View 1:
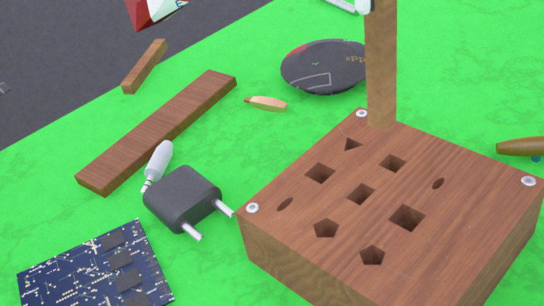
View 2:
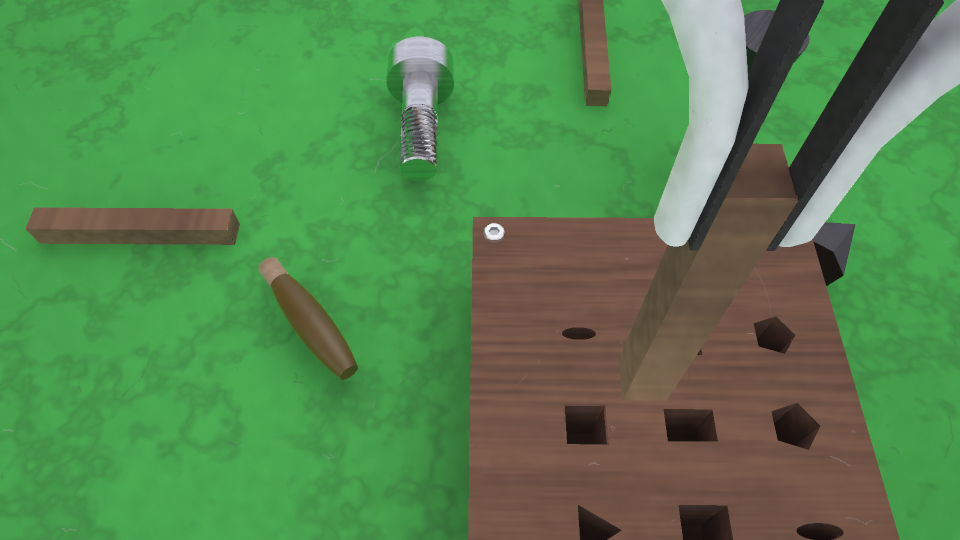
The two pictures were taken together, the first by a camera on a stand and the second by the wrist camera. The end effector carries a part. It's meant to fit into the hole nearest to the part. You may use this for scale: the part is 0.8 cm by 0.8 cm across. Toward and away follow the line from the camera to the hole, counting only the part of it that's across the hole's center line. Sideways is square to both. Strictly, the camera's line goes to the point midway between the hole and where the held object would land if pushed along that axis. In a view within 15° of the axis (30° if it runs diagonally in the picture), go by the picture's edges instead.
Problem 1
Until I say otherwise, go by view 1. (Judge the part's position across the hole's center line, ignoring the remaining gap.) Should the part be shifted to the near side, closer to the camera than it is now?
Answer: No

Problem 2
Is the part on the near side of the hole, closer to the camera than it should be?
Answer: Yes

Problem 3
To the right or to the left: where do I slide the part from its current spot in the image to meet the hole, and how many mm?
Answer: To the right, 4.2 mm
